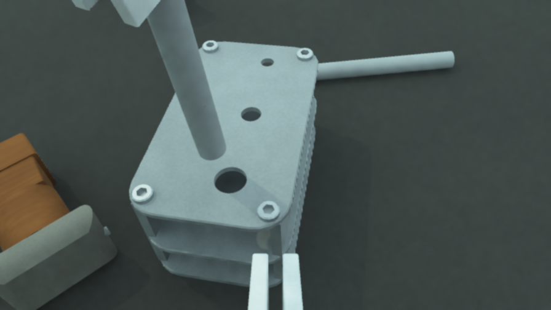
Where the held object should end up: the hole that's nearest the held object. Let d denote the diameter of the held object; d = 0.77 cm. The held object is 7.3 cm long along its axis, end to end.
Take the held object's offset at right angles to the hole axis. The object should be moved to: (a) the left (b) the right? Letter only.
b

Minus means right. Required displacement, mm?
-3.2 mm

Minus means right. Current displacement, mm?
3.2 mm

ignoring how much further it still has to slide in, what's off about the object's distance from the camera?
it's too far

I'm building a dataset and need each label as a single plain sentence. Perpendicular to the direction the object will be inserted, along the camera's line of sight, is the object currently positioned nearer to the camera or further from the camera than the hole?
It is positioned further from the camera.

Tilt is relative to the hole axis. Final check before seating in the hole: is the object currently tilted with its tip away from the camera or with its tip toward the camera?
It is tilted with its tip 4° away from the camera.

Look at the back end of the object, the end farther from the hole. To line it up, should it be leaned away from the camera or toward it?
Away

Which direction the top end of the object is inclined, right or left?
It is inclined to the left.
